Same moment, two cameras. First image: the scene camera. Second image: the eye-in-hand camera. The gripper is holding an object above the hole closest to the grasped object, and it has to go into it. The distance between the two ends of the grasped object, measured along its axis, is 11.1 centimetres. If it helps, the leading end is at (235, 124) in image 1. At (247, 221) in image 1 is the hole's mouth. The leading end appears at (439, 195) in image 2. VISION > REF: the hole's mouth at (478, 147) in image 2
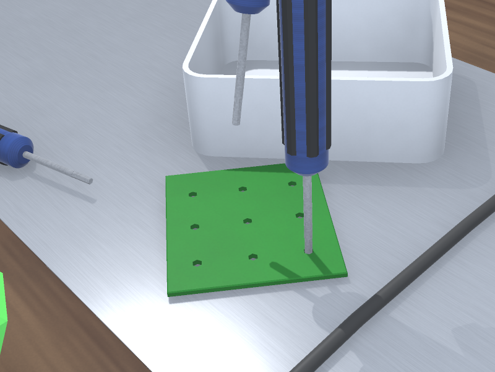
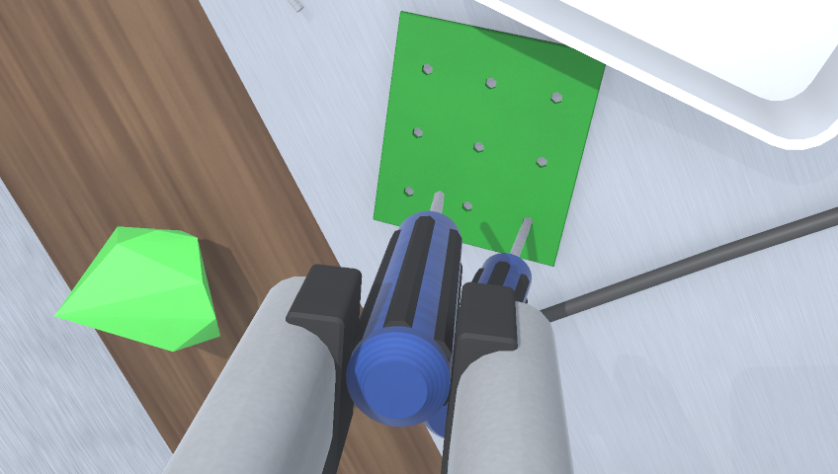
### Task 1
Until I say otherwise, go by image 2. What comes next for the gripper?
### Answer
Swing the object's rear end 11° left and 8° down in the image, pivoting on its leading end. Roll it 4° clockwise, as seen from its rear end. Shift the object 1.4 mm right. Then slide it straight in.
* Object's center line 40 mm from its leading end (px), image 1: (246, 12)
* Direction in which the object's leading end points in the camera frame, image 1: [-0.10, 0.90, 0.43]
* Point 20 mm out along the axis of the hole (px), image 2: (464, 167)
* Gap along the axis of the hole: 44.5 mm
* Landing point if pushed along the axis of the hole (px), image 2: (474, 146)
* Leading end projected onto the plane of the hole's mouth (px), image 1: (243, 221)
